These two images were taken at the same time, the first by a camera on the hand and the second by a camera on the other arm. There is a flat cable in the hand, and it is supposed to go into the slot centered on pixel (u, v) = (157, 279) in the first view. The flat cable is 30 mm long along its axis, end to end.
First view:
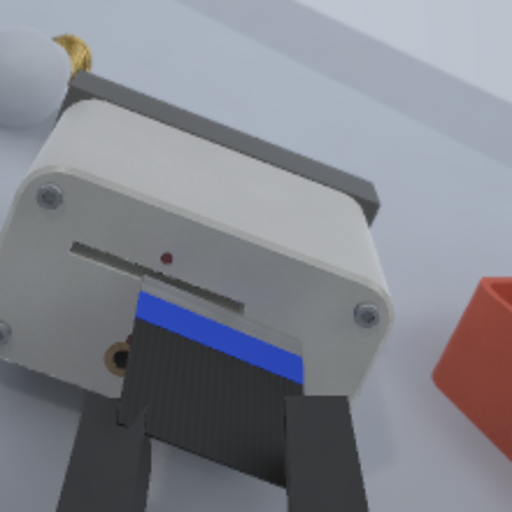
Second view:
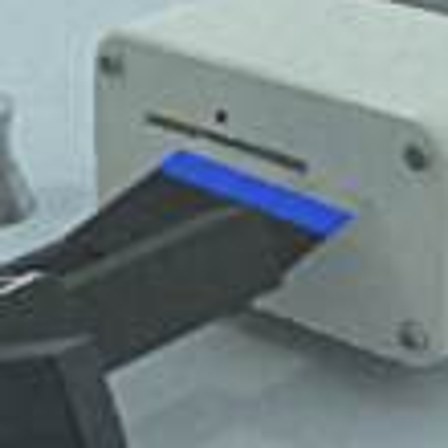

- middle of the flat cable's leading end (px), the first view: [223, 309]
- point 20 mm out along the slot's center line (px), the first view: [145, 346]
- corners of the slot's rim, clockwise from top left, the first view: [73, 241], [245, 305], [240, 315], [69, 252]
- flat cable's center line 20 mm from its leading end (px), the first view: [217, 402]
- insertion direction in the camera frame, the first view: [0.01, -0.24, 0.97]
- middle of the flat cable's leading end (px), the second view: [280, 168]
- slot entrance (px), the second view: [221, 143]
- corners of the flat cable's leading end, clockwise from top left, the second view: [200, 136], [365, 198], [365, 202], [200, 141]
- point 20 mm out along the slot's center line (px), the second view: [127, 183]
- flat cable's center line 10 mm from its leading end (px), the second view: [237, 202]
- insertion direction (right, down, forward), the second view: [0.73, -0.27, 0.63]
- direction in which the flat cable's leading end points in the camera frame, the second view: [0.68, -0.45, 0.59]
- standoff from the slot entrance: 1.2 mm
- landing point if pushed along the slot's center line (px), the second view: [285, 166]
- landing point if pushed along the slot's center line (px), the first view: [223, 305]
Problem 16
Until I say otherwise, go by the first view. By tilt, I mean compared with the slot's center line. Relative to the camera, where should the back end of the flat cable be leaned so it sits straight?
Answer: Toward the camera
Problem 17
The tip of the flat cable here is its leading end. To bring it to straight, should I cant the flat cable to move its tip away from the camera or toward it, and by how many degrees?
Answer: Tip away from the camera, 11.0°
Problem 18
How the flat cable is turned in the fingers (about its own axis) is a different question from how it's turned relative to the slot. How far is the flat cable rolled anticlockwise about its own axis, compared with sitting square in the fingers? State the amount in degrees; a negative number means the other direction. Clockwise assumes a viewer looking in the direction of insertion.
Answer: -28.0
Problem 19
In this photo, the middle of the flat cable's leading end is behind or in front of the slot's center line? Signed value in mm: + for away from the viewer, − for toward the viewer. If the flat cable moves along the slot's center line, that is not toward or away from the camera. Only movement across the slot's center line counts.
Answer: 3.7
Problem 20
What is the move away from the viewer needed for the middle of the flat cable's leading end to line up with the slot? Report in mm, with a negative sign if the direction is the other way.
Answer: -3.7
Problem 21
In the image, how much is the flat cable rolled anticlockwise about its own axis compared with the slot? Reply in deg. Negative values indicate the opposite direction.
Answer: -5.0
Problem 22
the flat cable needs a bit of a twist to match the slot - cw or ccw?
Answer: ccw
